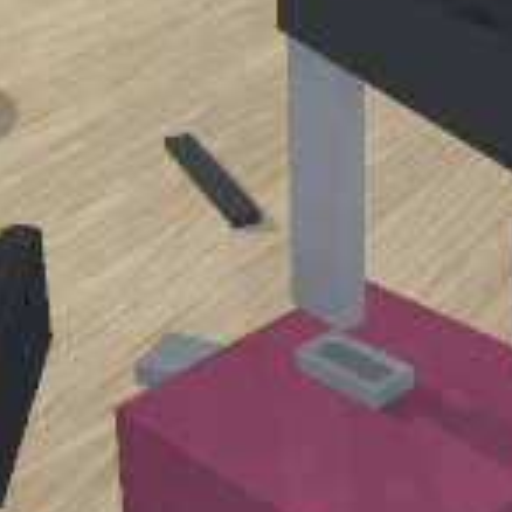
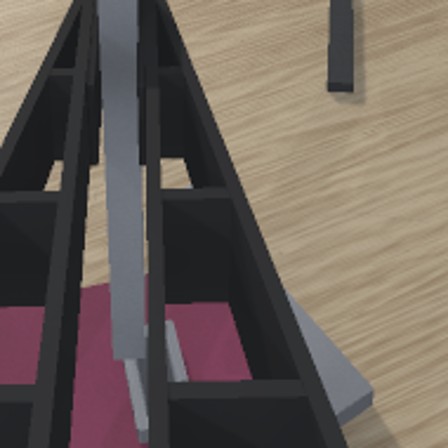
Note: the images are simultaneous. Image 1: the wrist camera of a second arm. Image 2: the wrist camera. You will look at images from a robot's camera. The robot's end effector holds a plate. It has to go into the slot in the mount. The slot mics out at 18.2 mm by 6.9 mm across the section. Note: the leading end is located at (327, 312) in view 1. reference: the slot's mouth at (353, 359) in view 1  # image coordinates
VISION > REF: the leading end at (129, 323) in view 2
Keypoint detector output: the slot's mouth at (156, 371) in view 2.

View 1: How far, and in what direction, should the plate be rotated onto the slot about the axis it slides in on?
11 degrees counterclockwise
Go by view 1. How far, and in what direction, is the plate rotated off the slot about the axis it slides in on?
11 degrees clockwise
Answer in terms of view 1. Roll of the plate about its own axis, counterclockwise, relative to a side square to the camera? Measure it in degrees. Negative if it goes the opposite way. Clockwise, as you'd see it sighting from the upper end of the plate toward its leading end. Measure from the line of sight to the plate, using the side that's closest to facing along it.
36
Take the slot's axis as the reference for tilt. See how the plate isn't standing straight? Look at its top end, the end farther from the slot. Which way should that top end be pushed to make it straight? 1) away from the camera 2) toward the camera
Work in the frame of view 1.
2
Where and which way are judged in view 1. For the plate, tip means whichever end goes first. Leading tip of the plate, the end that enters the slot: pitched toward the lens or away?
Toward the lens
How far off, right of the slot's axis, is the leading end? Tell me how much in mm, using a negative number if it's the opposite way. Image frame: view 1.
-6
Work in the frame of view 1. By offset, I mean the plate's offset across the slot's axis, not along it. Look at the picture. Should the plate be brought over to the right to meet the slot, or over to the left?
right
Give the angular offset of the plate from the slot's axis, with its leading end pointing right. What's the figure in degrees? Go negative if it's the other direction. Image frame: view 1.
0
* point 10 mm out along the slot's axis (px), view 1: (353, 318)
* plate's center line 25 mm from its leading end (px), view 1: (326, 202)
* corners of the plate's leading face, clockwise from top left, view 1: (290, 301), (315, 293), (365, 323), (340, 332)
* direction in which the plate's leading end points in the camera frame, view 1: [0.01, 0.96, 0.28]
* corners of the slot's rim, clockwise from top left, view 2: (132, 339), (162, 332), (181, 407), (148, 415)
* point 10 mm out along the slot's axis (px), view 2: (153, 340)
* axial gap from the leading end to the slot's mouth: 12 mm
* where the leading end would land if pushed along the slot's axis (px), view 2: (133, 361)
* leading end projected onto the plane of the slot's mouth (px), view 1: (328, 360)
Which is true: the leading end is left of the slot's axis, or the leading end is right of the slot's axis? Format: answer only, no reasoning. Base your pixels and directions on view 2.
left
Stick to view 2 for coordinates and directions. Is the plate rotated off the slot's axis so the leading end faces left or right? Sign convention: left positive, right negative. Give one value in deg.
3
